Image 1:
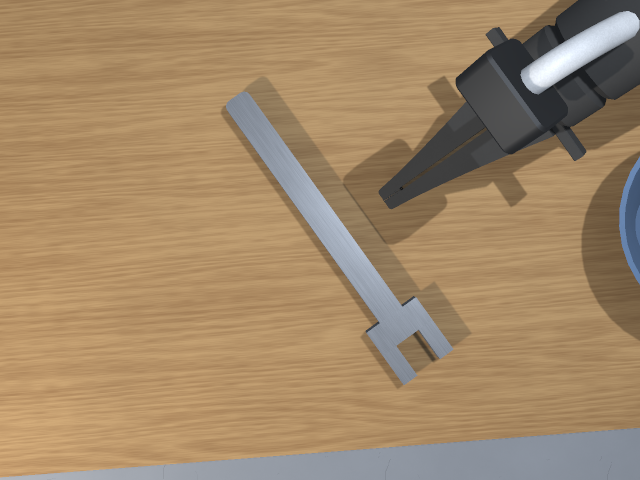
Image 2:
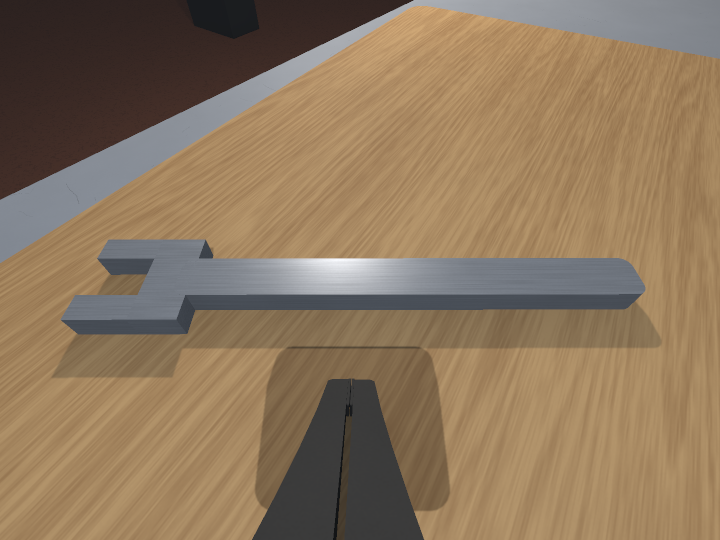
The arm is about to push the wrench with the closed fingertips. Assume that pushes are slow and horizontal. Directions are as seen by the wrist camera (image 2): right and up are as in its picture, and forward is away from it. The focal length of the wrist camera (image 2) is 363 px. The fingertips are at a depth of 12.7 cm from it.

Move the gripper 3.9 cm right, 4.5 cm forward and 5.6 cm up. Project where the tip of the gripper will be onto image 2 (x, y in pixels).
[435, 236]

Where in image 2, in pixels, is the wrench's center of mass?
[337, 283]

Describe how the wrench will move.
It slides, and turns counterclockwise by about 20° (seen from above).

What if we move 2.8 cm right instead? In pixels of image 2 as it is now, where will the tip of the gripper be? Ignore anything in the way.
[432, 383]
